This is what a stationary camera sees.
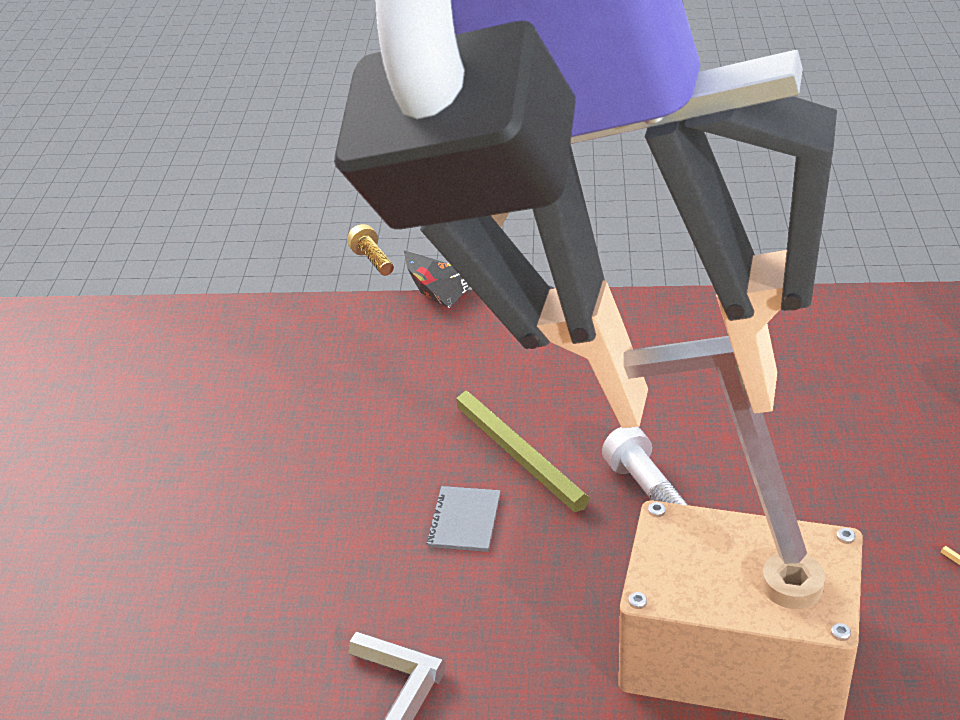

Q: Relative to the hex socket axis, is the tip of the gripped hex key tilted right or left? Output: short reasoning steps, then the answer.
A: Tip at [793, 555]
50 mm back along its center line: [755, 438]
If it were straight, that would be at [809, 437]
The difference has a component of 53.8 px left
At about 3.49 px/mm, that's 53.8 / 3.49 = 15.4 mm
Its upper end leans asin(15.4 / 50) = 18° that way, so its tip points right
Final answer: Right
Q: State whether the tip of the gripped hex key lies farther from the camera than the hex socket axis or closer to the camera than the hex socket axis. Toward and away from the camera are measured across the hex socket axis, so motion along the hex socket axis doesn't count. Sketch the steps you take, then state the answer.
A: Tip at [793, 555], hex socket at [794, 573]
Gap along the axis ≈ 11.5 mm
Pushed straight in, it lands at [790, 580]
Its miss has a component of 7.4 px closer to the camera
Scale that way ≈ 2.29 px/mm
Offset = 7.4 / 2.29 = 3.2 mm
Final answer: Closer
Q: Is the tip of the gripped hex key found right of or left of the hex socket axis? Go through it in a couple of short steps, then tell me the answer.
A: Tip at [793, 555], hex socket at [794, 573]
Gap along the axis ≈ 11.5 mm
Pushed straight in, it lands at [790, 580]
Its miss has a component of 3.0 px left
Scale that way ≈ 3.21 px/mm
Offset = 3.0 / 3.21 = 0.9 mm
Final answer: Left
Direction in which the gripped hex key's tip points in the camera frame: [0.35, 0.77, 0.53]
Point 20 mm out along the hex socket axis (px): [800, 529]
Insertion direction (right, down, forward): [0.05, 0.78, 0.62]
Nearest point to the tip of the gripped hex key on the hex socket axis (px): [797, 548]
